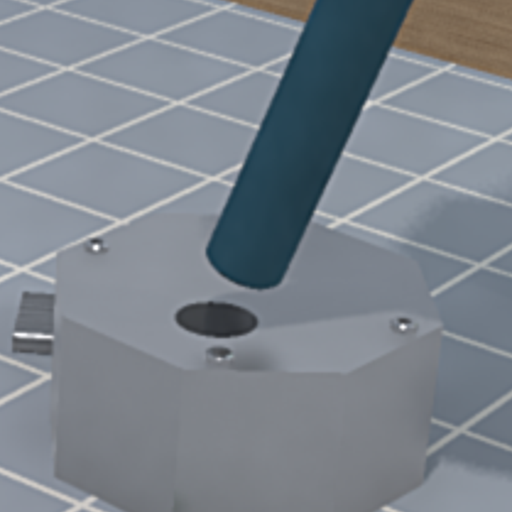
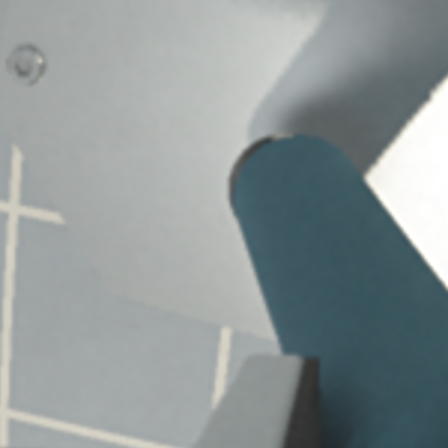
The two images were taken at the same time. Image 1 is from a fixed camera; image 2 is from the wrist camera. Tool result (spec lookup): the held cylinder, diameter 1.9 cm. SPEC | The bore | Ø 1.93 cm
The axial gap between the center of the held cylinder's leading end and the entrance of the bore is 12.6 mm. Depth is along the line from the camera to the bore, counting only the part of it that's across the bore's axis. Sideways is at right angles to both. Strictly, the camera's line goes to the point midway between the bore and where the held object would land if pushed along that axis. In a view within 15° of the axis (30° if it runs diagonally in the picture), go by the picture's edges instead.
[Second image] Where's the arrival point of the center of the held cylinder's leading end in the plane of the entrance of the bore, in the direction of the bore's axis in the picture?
(311, 172)
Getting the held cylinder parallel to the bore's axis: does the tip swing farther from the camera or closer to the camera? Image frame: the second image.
Closer
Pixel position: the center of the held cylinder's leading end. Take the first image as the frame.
(242, 268)
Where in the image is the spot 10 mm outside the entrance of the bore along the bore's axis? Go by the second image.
(275, 213)
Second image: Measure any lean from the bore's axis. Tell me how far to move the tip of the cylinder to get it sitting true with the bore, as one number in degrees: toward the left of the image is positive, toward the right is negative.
-14°
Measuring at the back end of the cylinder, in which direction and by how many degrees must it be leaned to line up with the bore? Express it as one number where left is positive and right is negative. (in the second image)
+14°
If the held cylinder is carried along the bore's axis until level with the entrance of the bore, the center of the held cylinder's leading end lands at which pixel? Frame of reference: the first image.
(238, 318)
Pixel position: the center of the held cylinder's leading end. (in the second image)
(297, 196)
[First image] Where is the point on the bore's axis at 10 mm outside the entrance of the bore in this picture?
(219, 280)
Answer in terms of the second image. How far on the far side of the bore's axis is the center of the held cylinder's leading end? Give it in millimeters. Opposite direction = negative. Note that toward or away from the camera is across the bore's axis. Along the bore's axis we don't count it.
-5.0
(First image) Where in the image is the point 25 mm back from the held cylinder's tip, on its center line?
(283, 177)
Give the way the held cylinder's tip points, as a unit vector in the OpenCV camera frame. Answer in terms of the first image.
[-0.33, 0.78, 0.53]
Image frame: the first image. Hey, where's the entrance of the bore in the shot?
(216, 319)
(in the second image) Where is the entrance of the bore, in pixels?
(287, 193)
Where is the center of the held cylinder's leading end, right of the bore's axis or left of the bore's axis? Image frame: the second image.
Right
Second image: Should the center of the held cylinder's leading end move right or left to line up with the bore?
Left
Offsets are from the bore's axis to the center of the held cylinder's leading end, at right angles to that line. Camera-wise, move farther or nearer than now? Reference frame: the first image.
Nearer
